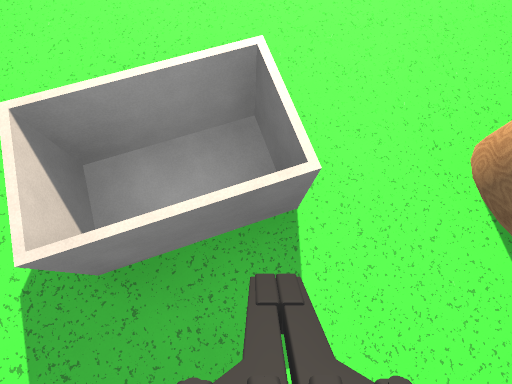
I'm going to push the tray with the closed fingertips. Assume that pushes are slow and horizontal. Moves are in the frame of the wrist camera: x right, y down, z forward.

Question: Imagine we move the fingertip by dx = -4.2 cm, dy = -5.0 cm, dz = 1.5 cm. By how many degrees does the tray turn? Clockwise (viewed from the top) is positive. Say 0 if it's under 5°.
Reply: 0
